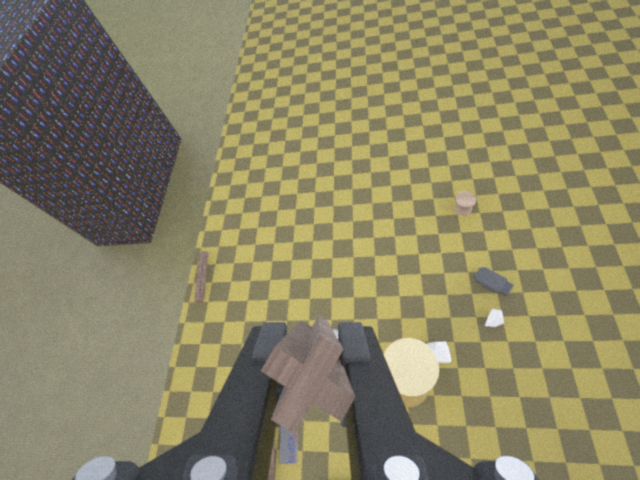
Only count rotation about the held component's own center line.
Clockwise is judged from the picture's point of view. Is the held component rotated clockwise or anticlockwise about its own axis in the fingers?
Clockwise
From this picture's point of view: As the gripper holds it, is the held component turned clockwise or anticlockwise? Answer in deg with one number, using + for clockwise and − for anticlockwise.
31
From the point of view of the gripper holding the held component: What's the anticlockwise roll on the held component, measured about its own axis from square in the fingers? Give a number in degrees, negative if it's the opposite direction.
-31
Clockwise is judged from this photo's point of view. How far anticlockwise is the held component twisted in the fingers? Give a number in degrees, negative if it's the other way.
-31
